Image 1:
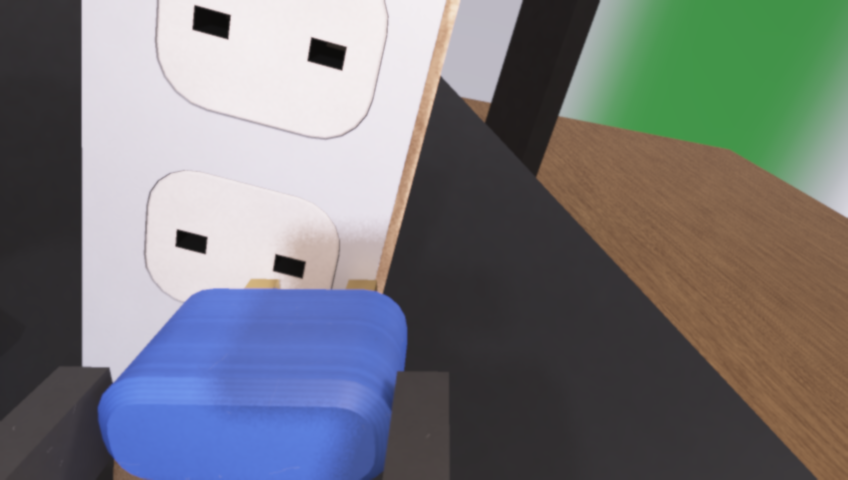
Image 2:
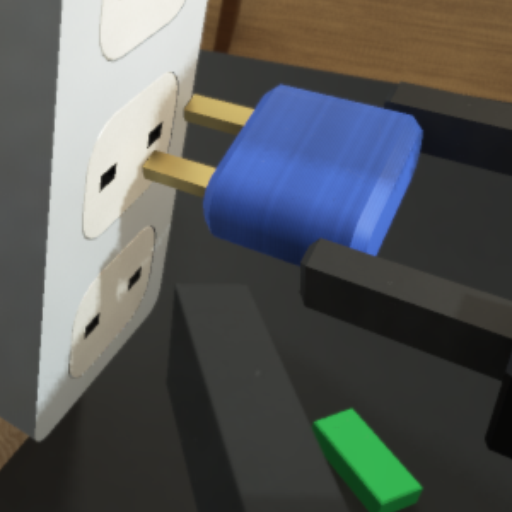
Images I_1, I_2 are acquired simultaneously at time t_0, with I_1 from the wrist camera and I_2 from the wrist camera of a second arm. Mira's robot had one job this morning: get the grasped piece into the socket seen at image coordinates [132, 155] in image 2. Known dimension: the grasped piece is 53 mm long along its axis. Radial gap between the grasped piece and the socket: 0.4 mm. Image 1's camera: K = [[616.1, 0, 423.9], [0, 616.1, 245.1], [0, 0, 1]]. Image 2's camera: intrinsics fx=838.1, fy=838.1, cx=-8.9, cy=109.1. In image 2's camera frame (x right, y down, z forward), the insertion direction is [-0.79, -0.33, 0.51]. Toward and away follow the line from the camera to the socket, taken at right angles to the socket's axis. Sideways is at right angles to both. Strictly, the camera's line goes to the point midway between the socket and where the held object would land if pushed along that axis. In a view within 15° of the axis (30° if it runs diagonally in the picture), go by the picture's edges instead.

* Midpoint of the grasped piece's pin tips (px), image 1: [314, 286]
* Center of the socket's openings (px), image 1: [240, 254]
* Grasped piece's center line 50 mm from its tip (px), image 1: [248, 429]
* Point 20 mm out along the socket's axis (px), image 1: [206, 302]
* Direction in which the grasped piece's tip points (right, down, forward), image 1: [0.03, -0.36, 0.93]
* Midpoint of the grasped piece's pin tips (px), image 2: [168, 134]
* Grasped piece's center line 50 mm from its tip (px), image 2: [377, 195]
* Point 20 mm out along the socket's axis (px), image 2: [211, 187]
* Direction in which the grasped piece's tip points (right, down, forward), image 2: [-0.79, -0.25, 0.56]
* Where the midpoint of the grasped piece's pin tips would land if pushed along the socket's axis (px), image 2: [166, 133]
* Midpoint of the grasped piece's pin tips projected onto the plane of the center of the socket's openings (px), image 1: [315, 284]

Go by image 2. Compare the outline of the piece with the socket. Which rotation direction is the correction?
Clockwise

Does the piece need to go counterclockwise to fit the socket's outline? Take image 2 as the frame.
No

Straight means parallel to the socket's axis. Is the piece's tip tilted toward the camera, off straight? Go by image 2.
No.

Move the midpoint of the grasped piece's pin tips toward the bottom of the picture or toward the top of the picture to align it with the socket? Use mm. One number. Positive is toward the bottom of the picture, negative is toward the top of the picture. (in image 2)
7.9

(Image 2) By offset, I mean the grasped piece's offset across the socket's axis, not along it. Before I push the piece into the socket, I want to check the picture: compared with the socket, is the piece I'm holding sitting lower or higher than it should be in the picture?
higher

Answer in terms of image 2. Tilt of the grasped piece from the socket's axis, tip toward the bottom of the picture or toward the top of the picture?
Down

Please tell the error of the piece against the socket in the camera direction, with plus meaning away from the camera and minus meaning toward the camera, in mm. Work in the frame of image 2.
+15.9 mm
